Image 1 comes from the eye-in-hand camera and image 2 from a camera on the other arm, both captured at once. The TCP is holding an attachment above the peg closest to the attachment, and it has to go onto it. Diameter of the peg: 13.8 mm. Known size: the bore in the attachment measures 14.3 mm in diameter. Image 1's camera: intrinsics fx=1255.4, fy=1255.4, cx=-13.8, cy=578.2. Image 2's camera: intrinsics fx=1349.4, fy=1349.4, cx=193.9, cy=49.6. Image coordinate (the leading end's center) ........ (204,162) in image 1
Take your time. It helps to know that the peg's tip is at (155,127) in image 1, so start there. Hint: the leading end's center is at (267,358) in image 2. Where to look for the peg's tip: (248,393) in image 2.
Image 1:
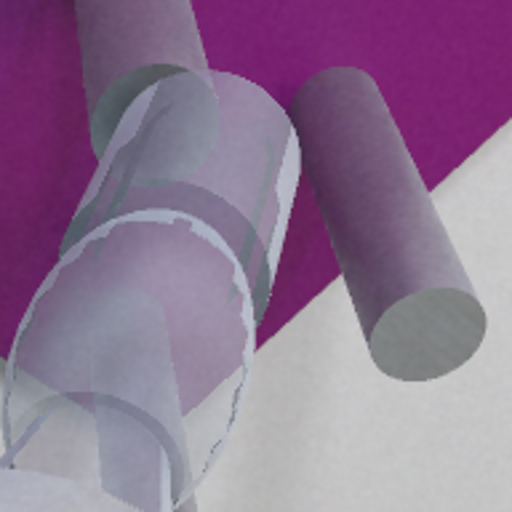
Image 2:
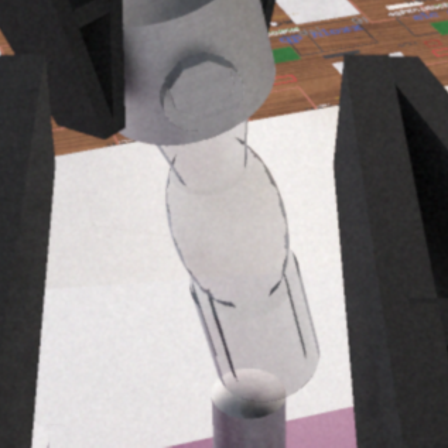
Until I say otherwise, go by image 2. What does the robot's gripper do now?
Tilt the attachment's rear end 10° right and 13° away from the camera, pivoting on its leading end. Shift the attachment 3.6 mm left and 3.2 mm toward the camera. Then guide it straight on.
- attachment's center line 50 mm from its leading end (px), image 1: (96,460)
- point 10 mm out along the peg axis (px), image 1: (164,175)
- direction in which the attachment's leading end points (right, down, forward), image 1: [0.28, -0.68, 0.68]
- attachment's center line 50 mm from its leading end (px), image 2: (212,167)
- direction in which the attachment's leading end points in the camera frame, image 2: [0.21, 0.76, 0.61]
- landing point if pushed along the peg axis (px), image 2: (268,381)
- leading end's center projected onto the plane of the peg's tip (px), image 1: (198,137)
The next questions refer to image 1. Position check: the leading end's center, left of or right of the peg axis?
right
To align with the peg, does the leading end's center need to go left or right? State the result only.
left
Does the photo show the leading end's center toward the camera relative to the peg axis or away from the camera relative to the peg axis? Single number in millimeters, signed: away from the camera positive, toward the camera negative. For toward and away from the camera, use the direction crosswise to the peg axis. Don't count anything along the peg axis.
2.4
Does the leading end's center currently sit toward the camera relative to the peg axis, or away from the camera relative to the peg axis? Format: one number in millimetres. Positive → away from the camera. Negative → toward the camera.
2.4
